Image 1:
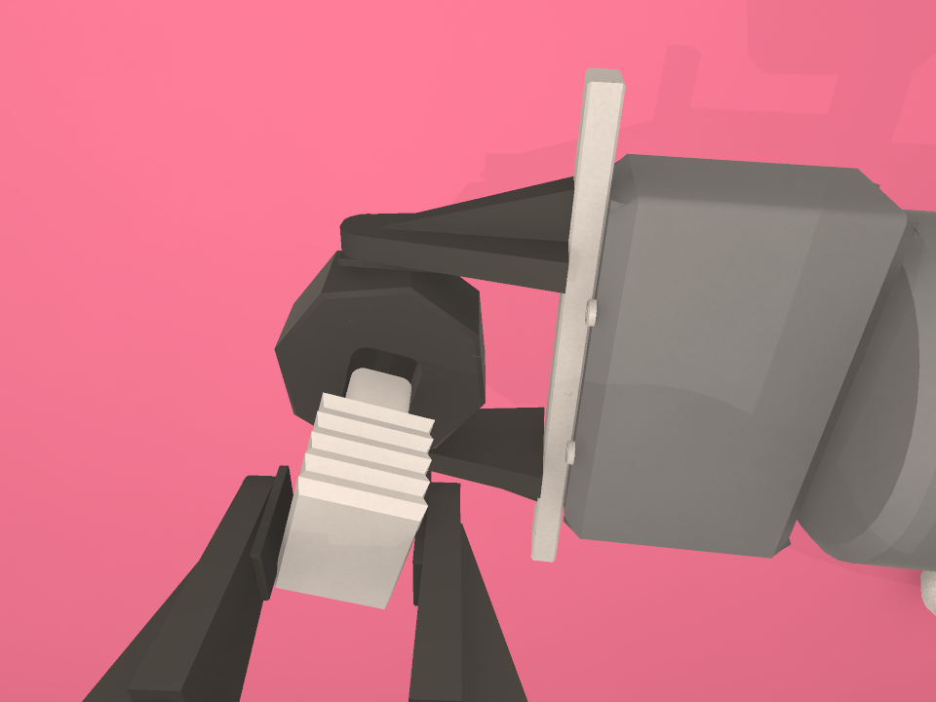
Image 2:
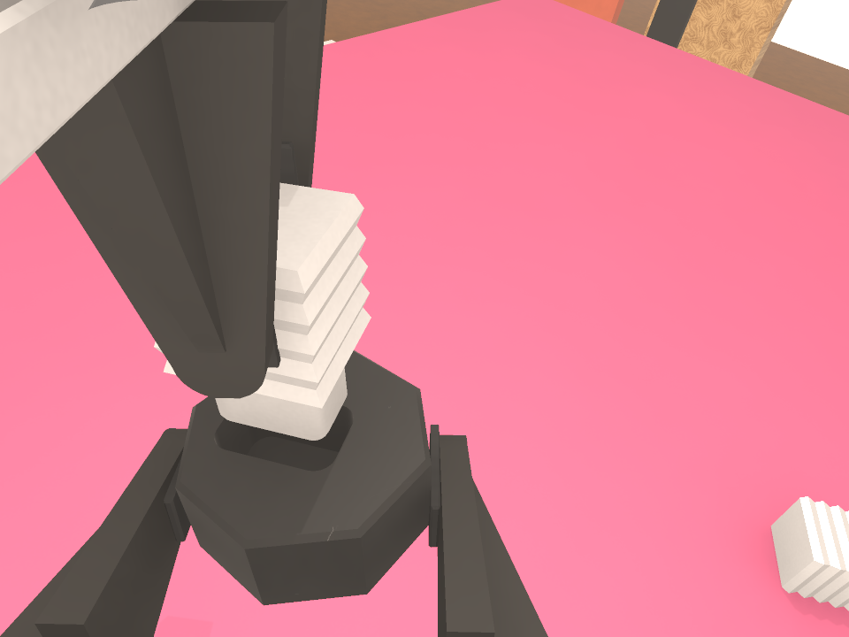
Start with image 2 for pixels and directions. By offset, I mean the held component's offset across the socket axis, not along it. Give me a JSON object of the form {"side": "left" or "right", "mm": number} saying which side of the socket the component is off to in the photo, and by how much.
{"side": "right", "mm": 0.7}
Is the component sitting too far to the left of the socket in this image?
No
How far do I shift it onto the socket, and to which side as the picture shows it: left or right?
0.7 mm to the left
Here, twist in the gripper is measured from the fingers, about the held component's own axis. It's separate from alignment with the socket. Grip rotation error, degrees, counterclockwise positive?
-15.5°
